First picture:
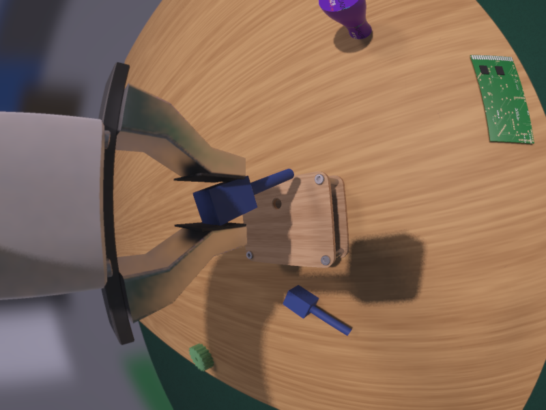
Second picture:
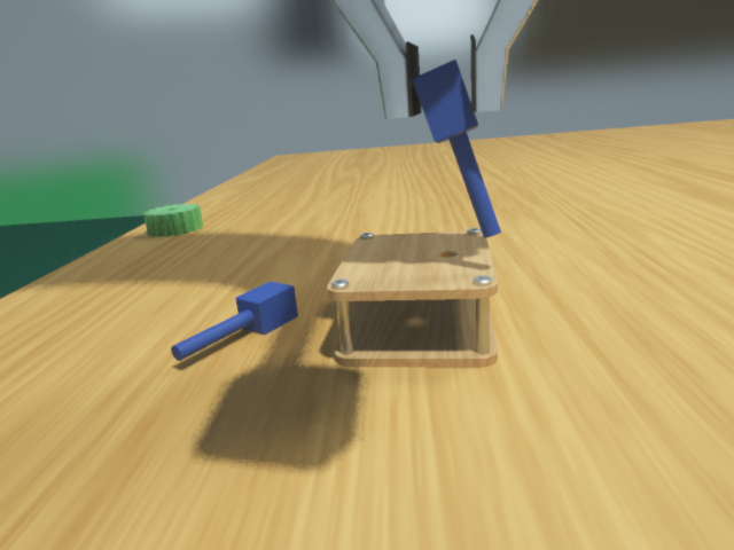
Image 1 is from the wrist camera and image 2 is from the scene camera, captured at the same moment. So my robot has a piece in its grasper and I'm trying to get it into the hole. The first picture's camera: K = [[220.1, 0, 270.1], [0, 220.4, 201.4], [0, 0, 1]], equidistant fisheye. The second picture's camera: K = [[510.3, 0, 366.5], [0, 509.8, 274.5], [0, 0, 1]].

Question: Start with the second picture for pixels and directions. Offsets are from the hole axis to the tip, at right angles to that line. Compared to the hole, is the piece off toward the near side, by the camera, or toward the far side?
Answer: Toward the near side, 22.5 mm.

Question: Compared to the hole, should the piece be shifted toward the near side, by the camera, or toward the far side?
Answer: Toward the far side, 22.5 mm.

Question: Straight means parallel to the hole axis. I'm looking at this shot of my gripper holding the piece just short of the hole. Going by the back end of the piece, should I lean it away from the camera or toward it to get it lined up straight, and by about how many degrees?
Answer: Toward the camera, 6.8°

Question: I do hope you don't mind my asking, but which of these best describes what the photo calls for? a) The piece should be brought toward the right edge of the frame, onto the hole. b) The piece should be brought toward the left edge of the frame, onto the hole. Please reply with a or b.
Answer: b

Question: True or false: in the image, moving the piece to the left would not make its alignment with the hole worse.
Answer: True

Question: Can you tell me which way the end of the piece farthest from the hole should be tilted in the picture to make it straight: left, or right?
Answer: Right
